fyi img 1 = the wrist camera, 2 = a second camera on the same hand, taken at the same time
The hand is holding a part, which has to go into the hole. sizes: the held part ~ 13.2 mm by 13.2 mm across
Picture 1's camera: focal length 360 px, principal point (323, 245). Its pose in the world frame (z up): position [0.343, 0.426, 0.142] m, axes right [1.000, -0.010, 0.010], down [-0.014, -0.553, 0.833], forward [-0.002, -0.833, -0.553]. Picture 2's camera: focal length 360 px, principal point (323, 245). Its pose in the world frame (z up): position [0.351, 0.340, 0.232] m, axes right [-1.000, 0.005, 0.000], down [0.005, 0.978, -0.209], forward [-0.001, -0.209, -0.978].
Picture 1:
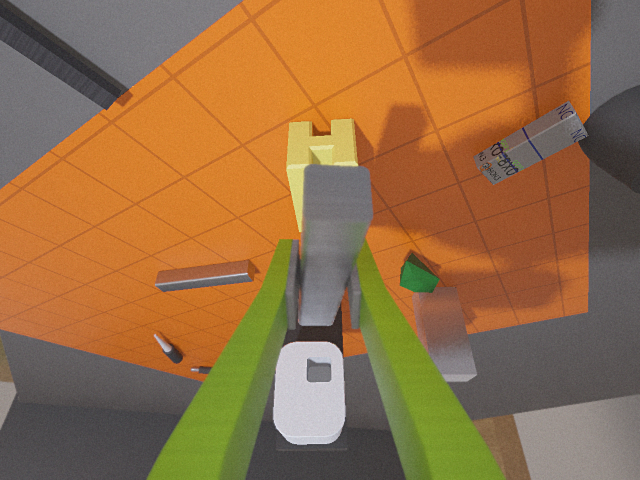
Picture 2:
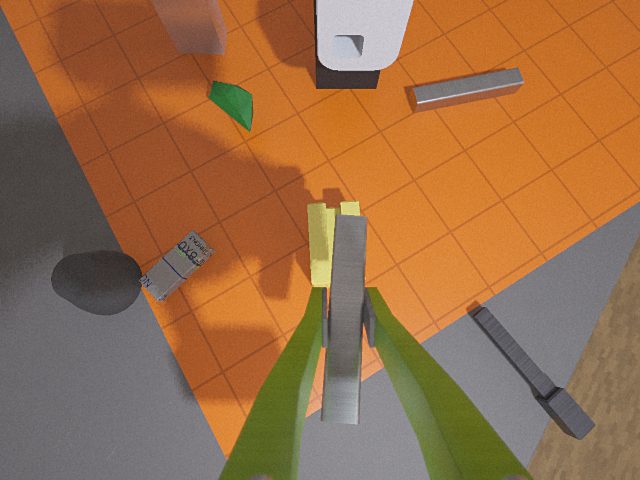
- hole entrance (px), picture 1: (319, 369)
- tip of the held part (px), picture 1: (315, 308)
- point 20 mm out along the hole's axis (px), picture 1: (318, 359)
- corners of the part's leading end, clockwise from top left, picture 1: (298, 291), (332, 292), (333, 325), (298, 325)
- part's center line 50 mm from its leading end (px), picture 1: (326, 251)
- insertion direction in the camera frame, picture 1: [0.00, 0.55, 0.83]
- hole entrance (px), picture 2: (347, 46)
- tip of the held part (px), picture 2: (350, 221)
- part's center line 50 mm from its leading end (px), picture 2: (343, 344)
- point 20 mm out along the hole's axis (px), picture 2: (348, 84)
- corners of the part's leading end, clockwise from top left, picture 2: (335, 213), (368, 216), (364, 228), (334, 226)
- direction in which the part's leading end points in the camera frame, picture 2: [0.08, -0.94, 0.32]
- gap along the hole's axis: 84 mm
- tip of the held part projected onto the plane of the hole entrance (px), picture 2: (347, 48)
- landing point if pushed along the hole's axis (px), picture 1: (319, 368)

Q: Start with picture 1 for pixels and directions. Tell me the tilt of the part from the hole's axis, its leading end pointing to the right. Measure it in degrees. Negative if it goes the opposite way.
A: -4

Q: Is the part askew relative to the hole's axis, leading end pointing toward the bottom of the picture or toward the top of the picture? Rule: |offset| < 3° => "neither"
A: up

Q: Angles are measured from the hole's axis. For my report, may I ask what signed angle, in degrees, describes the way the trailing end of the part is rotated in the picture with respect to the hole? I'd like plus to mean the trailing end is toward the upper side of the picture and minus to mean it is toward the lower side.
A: -7°

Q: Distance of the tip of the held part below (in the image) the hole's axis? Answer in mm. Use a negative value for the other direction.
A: -1

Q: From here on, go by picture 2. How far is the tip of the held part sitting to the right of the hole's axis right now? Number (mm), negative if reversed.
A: 0

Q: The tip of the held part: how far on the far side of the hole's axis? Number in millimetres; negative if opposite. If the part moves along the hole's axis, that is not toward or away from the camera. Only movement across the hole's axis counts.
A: 1
